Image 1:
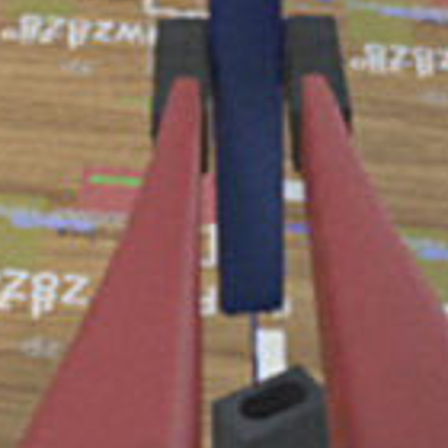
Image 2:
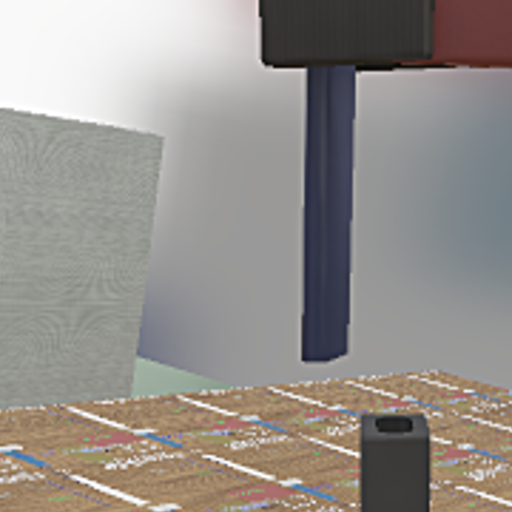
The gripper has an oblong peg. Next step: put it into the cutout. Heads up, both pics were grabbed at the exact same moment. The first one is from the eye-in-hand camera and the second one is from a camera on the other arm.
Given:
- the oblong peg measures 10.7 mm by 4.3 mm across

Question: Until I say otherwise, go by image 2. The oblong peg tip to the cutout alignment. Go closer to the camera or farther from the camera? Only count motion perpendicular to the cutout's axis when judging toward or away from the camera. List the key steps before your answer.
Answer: Image 2: leading end at (325, 356), cutout at (394, 424)
Image 1: leading end at (251, 305), cutout at (273, 400)
Let g be the gap along the axis, d the offset away from image 2's camera, and s the offset to the right in image 2
s ≈ -10.6 mm
In image 2 it looks 10.4 mm out along the axis: 0.98 g + 0.22 d + 0.01 s = 10.4
In image 1 it looks -3.6 mm across the axis (right is positive): 0.82 d + 0.57 s = -3.6
Solving: g = 10.1 mm, d = 3.0 mm
Final answer: closer
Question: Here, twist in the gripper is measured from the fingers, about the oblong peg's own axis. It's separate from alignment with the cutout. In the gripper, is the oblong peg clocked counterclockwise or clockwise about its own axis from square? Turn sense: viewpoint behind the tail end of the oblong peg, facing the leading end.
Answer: counterclockwise
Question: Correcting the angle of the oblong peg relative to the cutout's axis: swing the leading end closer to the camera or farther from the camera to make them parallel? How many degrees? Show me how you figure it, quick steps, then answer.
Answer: If it were straight, the oblong peg would be seen about 81° from end-on
It's seen about 78° from end-on
Its tail end leans 81 - 78 = 3° closer to the camera, so its leading end points farther from the camera
Final answer: closer, 3°
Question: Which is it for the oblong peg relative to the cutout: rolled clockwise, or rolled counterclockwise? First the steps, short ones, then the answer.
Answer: Across its leading end, its midline runs from (313, 355) to (337, 358)
Matched to the cutout, that would run from (311, 356) to (339, 356)
So it's rolled about 26° clockwise
Final answer: clockwise
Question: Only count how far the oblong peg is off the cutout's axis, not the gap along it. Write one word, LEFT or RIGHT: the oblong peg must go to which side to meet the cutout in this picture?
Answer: RIGHT
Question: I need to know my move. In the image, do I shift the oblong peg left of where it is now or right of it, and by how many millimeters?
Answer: Right of it, 10.6 mm
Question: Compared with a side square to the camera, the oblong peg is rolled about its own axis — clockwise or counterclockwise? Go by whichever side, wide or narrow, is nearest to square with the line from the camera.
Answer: clockwise
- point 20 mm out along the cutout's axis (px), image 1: (274, 298)
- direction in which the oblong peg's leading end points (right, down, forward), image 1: [0.05, 0.86, 0.51]
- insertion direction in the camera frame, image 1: [0.03, 0.88, 0.47]
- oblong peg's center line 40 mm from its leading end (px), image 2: (331, 75)
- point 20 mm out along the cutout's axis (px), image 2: (395, 292)
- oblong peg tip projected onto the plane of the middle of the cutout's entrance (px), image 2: (325, 421)
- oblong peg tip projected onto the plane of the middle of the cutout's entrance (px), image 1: (251, 354)
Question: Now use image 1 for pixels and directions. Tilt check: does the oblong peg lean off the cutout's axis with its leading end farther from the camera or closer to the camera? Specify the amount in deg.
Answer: farther, 3°
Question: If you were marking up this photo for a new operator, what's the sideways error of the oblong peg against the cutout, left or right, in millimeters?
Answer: Left, 3.5 mm
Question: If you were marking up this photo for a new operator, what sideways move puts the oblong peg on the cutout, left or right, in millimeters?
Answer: Right, 3.5 mm
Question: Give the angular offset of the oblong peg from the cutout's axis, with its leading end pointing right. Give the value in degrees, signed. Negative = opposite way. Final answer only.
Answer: +1
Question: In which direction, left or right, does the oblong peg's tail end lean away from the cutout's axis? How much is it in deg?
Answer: left, 1°
